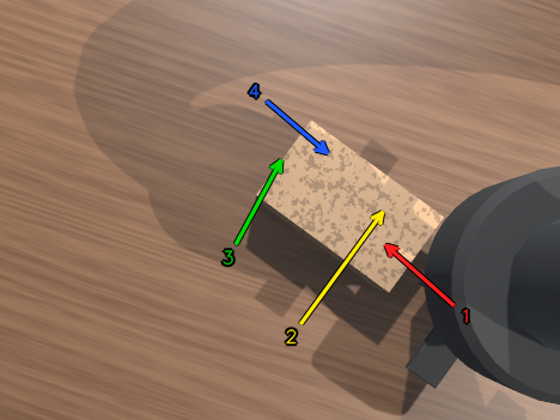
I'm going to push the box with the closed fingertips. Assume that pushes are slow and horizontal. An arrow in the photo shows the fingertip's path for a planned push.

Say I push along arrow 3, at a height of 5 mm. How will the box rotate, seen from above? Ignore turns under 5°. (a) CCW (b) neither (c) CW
c

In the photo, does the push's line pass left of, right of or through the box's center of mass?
Left of it

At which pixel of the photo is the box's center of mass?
(346, 208)
